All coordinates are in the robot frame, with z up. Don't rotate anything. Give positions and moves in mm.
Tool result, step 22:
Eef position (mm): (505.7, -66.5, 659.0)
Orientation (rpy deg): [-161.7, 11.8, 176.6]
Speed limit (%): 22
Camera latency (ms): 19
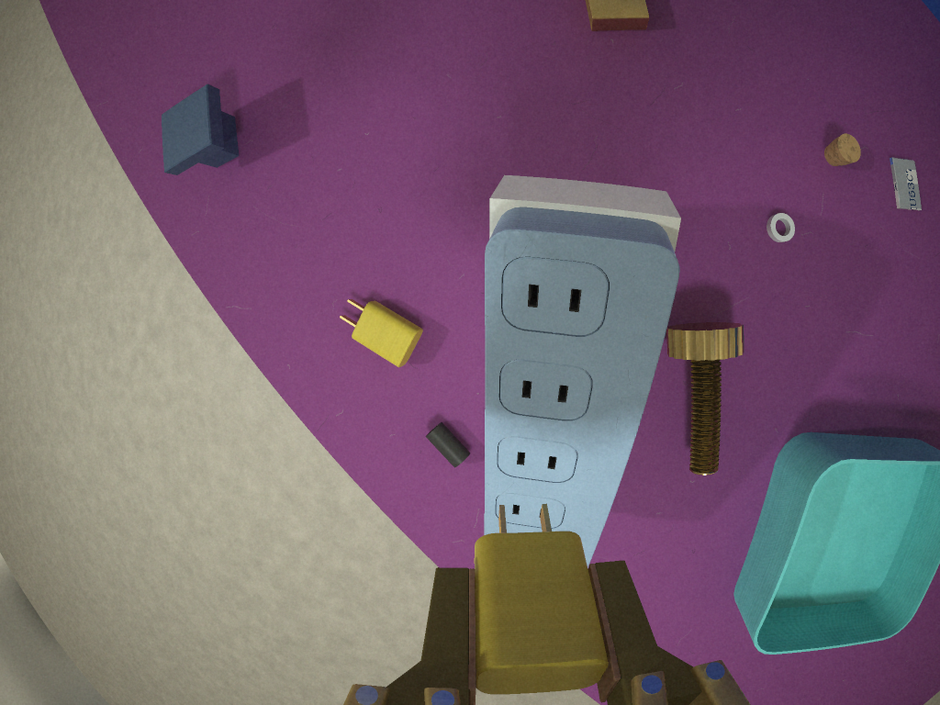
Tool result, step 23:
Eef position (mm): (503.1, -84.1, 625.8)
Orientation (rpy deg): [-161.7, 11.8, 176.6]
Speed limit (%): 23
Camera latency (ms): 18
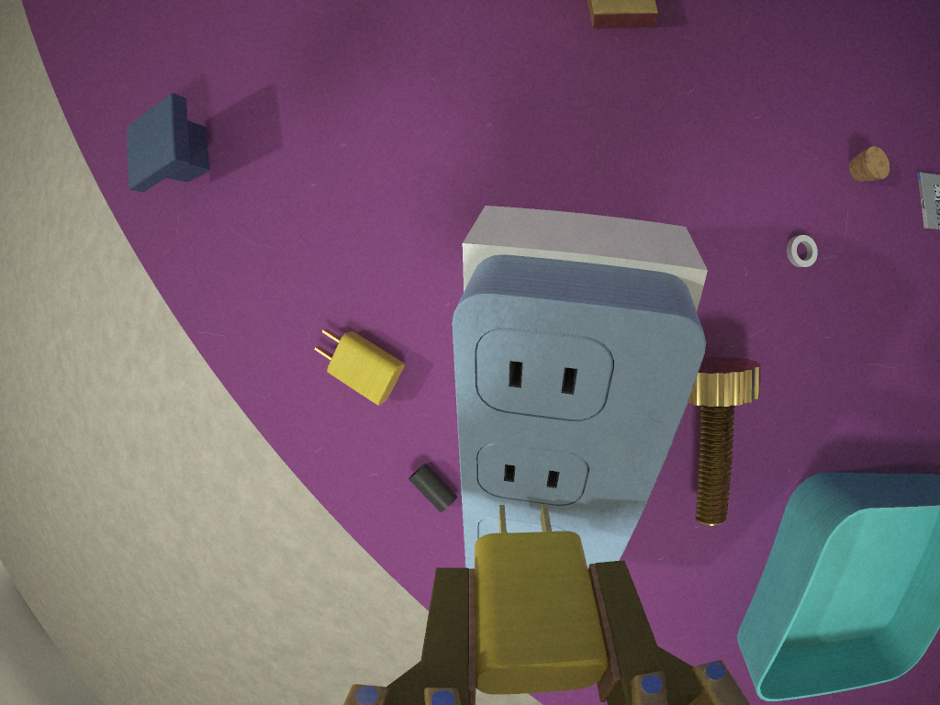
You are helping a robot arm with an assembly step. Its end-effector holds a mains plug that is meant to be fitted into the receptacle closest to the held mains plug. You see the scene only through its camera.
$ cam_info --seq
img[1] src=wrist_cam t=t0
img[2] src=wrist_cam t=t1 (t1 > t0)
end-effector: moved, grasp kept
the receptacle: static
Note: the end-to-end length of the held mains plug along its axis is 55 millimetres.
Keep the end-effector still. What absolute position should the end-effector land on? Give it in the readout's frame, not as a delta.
(503.1, -84.1, 625.8)
